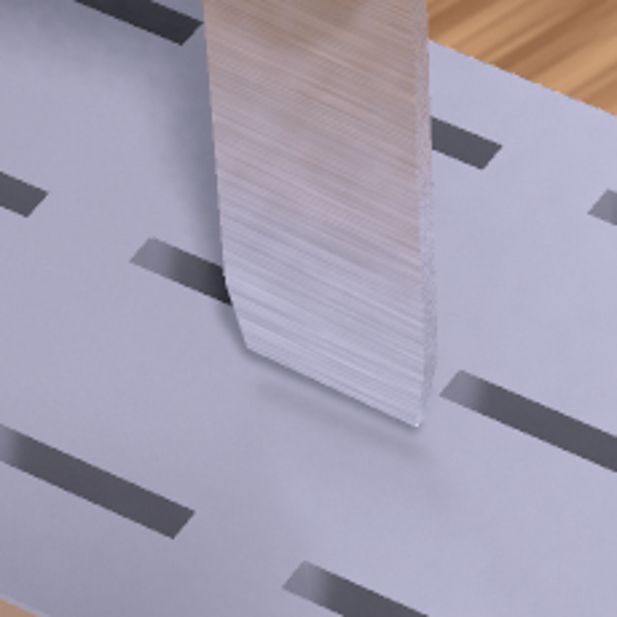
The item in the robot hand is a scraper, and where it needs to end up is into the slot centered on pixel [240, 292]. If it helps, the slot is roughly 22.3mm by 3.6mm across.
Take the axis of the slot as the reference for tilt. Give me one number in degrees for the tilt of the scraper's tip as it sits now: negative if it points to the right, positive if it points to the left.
+4°
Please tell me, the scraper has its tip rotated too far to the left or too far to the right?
Too far to the left.
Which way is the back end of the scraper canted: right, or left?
It's canted right.
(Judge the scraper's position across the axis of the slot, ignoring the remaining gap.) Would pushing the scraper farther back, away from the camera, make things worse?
No
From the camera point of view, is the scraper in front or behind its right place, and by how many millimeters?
In front, 14.9 mm
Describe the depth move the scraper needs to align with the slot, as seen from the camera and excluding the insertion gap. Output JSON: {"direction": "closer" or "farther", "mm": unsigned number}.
{"direction": "farther", "mm": 14.9}
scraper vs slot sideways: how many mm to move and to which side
6.9 mm, left
